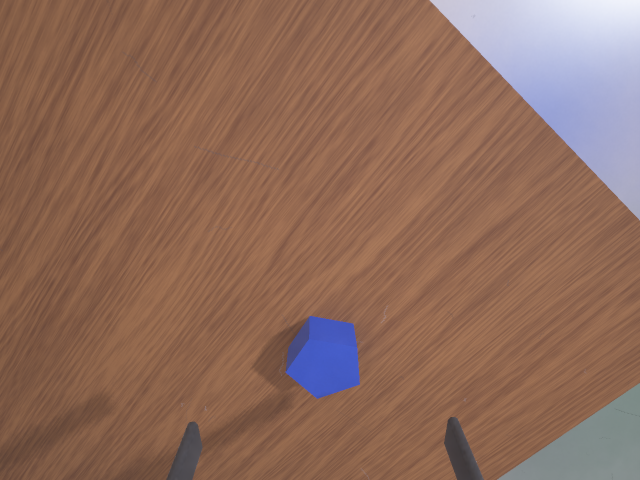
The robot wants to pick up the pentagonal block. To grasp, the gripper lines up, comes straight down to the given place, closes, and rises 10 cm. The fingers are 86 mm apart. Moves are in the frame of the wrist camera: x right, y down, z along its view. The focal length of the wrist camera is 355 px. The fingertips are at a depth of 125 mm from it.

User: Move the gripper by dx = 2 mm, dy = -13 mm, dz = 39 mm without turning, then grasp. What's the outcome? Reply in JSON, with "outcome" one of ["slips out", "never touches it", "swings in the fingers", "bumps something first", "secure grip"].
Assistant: {"outcome": "secure grip"}
